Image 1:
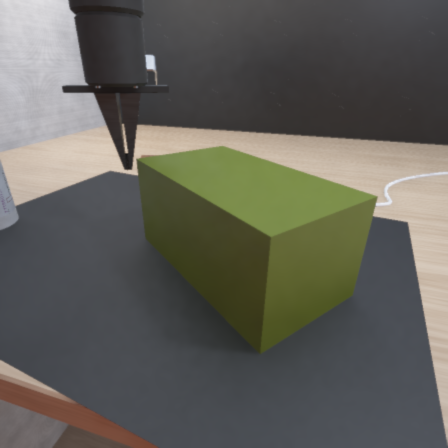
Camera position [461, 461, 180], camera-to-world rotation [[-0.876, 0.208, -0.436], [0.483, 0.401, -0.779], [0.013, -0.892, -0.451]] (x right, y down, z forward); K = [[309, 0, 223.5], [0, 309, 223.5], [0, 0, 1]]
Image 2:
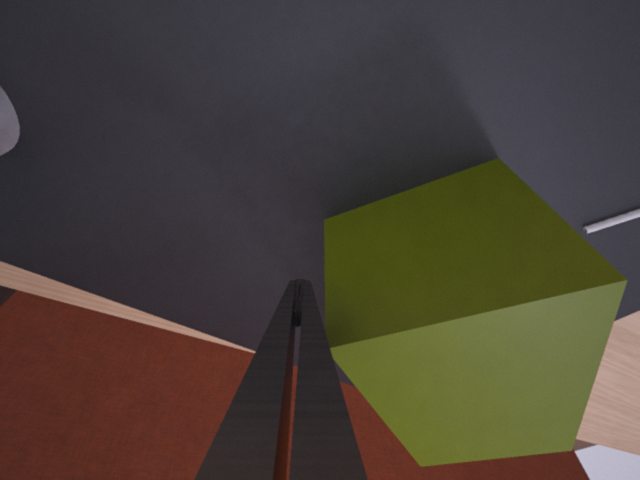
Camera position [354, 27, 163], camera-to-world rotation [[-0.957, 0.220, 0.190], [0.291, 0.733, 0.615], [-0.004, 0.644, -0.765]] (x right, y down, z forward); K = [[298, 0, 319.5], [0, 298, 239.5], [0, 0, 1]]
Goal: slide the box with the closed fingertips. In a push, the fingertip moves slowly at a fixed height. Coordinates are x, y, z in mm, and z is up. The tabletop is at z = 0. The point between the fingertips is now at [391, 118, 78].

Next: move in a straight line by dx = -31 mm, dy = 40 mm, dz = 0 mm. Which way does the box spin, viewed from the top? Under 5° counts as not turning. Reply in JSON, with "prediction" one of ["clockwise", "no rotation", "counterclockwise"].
{"prediction": "no rotation"}
